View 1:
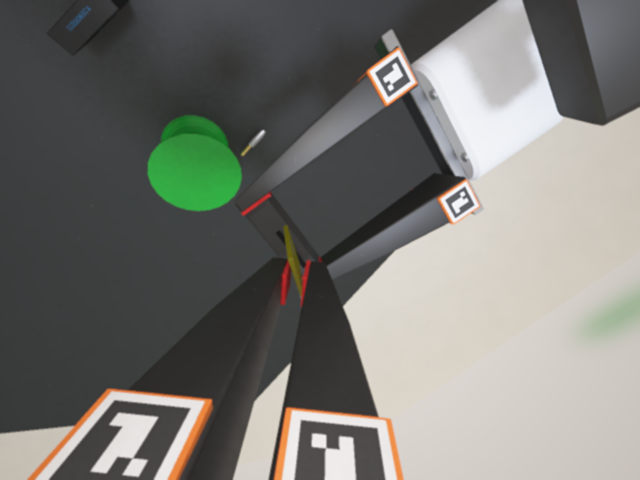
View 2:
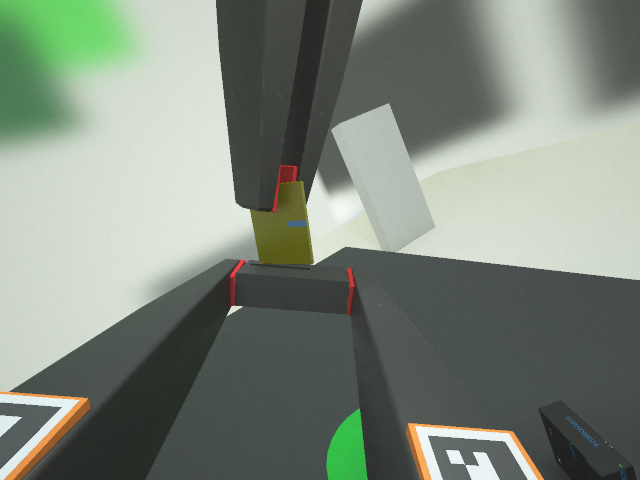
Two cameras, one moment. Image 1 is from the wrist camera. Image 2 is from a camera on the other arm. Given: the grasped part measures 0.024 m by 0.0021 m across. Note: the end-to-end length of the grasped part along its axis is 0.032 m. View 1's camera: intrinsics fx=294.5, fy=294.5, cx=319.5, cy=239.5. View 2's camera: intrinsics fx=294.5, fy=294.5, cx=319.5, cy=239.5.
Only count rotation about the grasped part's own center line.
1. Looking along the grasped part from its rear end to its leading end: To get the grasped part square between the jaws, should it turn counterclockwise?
No
